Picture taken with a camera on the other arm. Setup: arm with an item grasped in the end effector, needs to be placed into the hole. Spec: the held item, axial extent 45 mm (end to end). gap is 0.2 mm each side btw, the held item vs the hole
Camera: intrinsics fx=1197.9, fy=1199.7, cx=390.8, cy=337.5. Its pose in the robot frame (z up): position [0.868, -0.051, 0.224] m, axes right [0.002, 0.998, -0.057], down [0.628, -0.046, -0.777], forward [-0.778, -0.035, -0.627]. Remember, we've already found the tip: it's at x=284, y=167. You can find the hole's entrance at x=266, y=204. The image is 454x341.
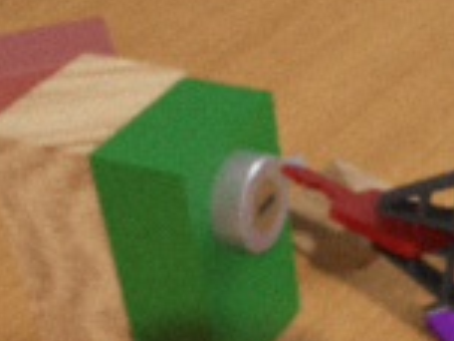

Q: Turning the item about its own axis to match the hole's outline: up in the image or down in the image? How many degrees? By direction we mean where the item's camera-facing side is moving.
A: Can't tell exactly from this view: probably between 3.0° down and 46.0° down. I'd look again from closer, or from another side.
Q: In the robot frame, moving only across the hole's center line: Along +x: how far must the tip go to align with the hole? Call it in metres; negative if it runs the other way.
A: 0.006
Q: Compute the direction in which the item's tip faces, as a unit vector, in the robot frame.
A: [-0.57, -0.81, 0.15]
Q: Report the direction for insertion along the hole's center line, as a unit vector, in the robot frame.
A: [-0.42, -0.91, 0.00]
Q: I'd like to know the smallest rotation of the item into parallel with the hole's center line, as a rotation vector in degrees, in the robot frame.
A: [8, -4, 10]
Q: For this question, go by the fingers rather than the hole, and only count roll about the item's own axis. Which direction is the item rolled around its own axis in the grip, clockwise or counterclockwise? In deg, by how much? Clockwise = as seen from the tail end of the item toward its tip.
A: Unclear from this view: probably between 15.0° clockwise and 27.0° counterclockwise. I'd look again from closer, or from another side.
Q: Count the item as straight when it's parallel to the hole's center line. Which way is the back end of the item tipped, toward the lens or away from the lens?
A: Toward the lens
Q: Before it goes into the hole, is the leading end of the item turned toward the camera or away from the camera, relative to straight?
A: away
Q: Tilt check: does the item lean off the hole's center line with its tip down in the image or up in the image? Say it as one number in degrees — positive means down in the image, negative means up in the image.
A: -13.0
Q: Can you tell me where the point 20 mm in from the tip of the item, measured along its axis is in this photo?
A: x=350, y=200
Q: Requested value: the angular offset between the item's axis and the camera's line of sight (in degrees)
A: 59.8
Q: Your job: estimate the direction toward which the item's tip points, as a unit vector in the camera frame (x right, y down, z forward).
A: [-0.82, -0.44, 0.38]
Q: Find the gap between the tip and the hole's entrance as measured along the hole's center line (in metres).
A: 0.003
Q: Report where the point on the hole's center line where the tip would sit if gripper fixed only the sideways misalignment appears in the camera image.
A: x=275, y=206
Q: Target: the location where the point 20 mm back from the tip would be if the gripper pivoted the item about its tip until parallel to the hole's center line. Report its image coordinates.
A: x=358, y=182
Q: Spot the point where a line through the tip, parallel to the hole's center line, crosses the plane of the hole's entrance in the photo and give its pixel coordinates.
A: x=274, y=165
